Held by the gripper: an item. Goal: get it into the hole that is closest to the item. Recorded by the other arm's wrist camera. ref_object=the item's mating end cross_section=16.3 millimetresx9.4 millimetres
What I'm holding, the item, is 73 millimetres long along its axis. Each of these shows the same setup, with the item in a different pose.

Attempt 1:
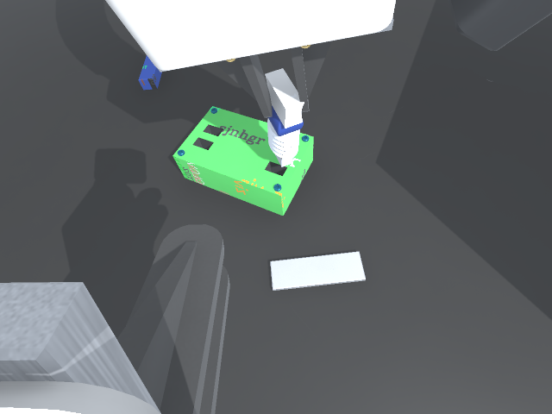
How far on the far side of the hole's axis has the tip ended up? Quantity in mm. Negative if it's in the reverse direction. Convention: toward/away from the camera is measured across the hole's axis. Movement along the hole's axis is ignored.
3

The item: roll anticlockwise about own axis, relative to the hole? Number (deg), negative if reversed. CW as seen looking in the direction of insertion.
-40

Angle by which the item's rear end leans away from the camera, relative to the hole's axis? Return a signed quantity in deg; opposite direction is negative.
-5

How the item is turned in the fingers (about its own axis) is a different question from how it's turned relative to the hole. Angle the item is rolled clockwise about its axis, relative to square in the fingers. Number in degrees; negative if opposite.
-22
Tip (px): [282, 157]
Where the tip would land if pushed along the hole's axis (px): [283, 164]

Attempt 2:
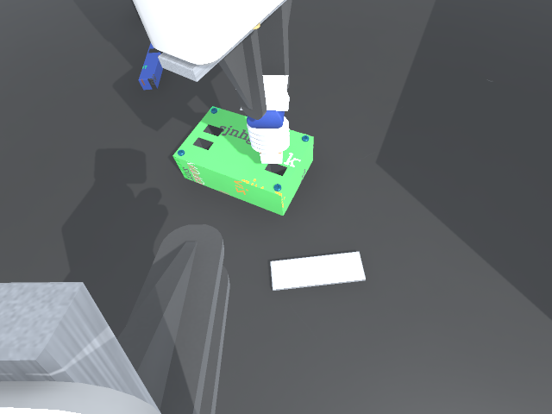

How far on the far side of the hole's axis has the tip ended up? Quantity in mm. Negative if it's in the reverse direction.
1

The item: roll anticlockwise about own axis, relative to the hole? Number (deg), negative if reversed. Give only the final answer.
21

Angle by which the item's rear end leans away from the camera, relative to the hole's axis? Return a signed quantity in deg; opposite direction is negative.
0

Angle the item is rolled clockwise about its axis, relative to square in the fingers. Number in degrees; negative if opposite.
-28
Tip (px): [272, 159]
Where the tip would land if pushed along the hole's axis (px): [273, 167]

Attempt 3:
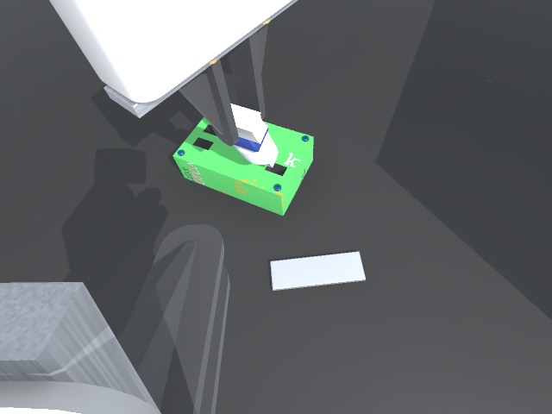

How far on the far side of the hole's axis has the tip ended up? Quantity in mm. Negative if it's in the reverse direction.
0

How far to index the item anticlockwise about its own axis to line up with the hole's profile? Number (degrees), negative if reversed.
1

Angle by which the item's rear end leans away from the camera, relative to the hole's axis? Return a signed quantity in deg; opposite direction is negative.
-17

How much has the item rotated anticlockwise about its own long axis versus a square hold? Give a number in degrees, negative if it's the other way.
14
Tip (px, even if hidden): [265, 159]
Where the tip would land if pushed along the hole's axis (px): [267, 169]

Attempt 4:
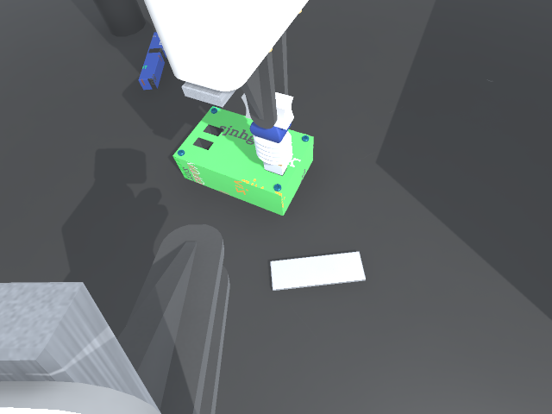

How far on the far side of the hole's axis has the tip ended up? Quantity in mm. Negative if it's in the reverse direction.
0

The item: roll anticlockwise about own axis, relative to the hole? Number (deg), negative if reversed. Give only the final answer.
0

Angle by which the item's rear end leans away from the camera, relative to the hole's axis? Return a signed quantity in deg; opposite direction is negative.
0

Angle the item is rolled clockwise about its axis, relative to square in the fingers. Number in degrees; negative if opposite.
0
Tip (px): [276, 168]
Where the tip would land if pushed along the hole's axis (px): [276, 168]

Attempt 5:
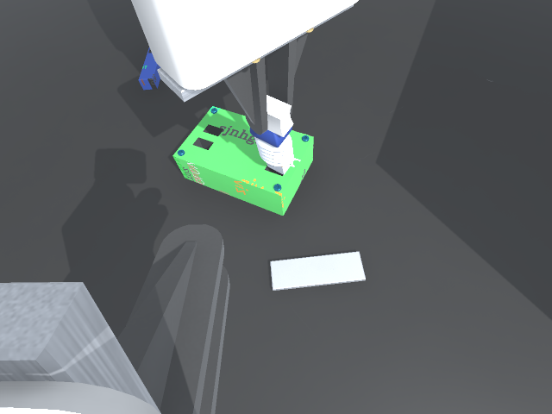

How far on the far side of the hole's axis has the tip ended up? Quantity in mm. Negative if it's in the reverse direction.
1

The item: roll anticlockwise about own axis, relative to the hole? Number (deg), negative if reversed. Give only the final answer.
-9

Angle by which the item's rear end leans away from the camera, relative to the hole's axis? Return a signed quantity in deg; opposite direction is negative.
-5

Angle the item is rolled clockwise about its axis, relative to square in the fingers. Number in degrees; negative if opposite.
-14
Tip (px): [278, 166]
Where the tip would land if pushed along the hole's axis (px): [279, 167]

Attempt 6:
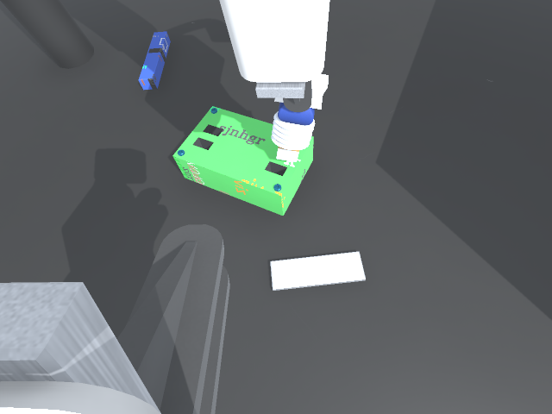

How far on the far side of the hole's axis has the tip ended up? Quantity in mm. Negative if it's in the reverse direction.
4

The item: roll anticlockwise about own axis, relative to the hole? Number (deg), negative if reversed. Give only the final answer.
18

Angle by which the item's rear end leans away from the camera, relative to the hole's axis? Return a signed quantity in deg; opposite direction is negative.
1

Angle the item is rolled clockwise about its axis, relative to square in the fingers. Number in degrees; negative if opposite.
2
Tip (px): [287, 156]
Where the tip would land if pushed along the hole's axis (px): [287, 163]

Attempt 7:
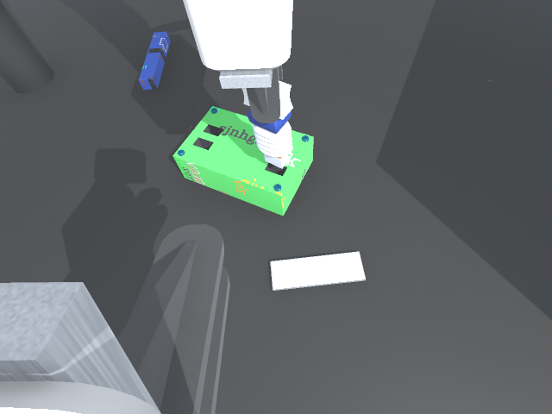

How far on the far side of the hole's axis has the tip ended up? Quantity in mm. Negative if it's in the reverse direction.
-1

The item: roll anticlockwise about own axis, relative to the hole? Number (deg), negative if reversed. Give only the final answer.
-8

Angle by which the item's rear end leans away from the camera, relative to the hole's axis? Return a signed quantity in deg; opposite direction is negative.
0

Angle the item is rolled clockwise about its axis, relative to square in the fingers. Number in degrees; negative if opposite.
31
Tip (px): [277, 161]
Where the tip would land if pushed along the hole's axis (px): [277, 169]

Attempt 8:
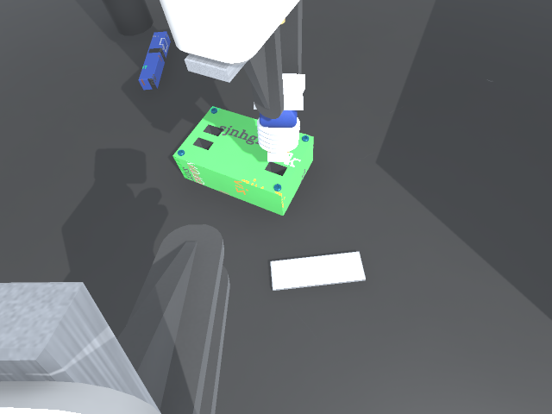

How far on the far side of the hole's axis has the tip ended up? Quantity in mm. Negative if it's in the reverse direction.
0

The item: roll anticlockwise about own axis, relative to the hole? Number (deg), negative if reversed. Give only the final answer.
24

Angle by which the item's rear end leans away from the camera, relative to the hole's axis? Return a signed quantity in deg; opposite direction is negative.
-3

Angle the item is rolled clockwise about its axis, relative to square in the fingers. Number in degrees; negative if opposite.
-25
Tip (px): [278, 157]
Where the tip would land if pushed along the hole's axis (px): [279, 168]
